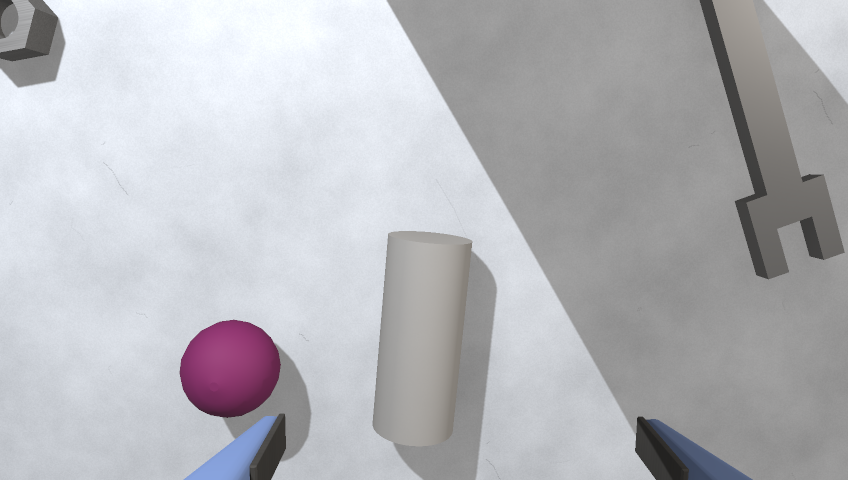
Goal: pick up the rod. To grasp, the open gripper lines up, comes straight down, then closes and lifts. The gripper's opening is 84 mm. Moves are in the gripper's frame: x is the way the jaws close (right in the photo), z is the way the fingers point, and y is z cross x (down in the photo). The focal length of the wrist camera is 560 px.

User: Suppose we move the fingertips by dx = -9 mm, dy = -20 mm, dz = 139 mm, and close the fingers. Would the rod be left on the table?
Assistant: No

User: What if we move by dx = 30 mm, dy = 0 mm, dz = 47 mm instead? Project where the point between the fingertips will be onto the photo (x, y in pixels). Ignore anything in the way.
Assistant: (542, 363)

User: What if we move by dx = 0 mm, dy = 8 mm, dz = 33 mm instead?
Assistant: (453, 404)

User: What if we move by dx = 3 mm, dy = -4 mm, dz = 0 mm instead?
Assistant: (474, 418)

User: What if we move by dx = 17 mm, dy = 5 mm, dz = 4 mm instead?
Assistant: (530, 445)

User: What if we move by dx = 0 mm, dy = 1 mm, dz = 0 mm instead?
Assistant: (460, 436)
